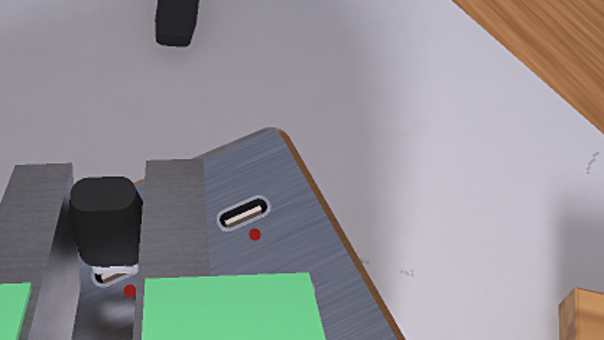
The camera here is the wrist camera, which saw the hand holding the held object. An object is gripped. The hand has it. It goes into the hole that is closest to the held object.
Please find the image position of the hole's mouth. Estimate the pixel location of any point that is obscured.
[120, 267]
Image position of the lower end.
[119, 266]
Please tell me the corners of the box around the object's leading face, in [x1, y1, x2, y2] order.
[92, 257, 145, 274]
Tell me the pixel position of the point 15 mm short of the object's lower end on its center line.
[110, 225]
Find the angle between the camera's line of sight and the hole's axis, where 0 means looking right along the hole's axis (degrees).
21
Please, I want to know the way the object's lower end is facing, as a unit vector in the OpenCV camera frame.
[0.02, 0.64, 0.77]
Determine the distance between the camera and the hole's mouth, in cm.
15.9 cm
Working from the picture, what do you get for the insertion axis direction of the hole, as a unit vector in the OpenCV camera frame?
[0.01, 0.62, 0.78]
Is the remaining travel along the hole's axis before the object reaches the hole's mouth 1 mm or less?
No
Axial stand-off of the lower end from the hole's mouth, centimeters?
0.75 cm
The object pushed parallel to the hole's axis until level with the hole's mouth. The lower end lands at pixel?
[122, 283]
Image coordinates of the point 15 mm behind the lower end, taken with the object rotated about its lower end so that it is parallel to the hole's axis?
[111, 227]
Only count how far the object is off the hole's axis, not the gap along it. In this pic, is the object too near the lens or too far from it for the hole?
Too near
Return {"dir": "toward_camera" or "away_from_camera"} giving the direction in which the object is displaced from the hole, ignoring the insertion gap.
{"dir": "toward_camera"}
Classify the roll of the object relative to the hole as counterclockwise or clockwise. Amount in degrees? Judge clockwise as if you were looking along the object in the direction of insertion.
22 degrees clockwise
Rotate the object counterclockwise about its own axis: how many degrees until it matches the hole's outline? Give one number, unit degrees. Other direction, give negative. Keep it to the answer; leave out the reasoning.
22
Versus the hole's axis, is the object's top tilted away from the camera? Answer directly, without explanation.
Yes
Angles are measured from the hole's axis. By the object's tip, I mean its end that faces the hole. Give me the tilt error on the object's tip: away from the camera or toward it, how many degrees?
Toward the camera, 2°
